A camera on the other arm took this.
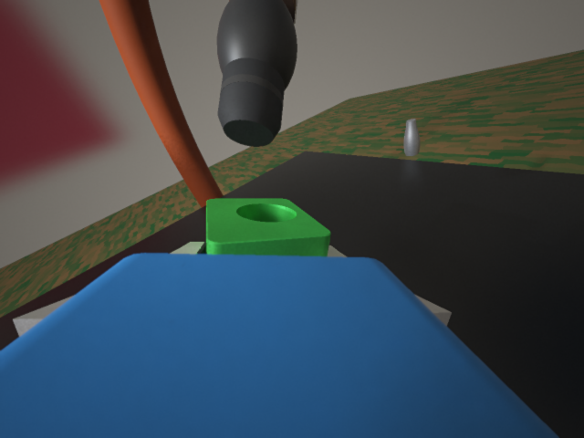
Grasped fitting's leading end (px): (248, 134)
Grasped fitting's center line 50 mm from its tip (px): (259, 36)
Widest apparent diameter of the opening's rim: 60 px
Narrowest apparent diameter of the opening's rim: 18 px
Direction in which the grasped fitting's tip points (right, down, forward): [-0.07, 0.99, -0.14]
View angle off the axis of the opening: 72°
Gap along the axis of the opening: 33.3 mm
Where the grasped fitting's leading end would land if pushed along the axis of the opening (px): (247, 207)
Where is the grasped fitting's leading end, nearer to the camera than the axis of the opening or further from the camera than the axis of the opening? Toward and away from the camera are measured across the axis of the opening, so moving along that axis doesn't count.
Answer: Further
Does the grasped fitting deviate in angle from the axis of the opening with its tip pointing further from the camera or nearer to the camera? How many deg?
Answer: Nearer, 27°
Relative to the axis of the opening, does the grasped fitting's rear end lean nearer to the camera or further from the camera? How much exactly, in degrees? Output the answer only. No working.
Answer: Further, 27°
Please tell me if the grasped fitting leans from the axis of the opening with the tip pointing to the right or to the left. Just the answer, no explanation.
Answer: Left
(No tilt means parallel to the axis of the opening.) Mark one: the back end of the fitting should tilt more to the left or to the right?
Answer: left
